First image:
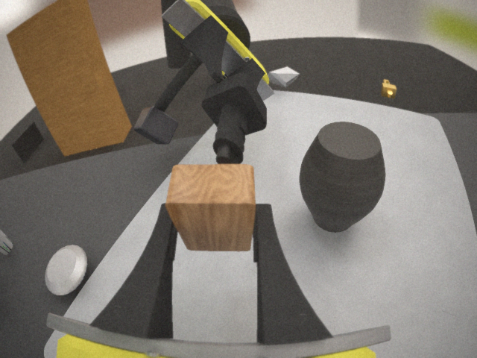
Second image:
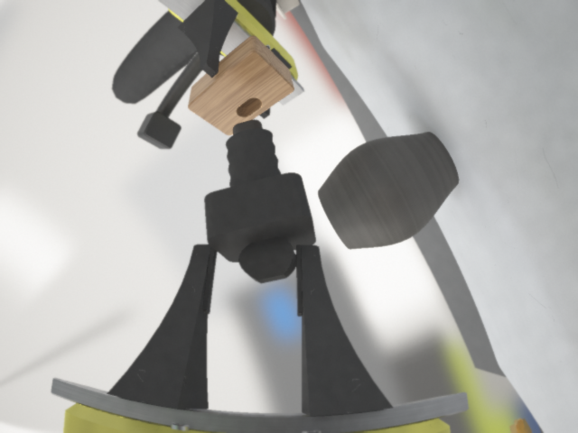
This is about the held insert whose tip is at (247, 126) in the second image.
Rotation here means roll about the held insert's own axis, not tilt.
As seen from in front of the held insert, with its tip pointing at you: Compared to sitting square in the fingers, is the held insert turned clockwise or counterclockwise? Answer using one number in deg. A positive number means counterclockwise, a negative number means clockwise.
-9
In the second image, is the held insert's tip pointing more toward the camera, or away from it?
Away
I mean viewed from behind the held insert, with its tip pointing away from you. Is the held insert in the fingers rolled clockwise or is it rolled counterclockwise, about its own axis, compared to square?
Counterclockwise
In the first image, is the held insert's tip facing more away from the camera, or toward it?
Toward
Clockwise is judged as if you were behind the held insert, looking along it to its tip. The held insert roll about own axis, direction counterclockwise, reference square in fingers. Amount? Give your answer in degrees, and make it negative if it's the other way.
9
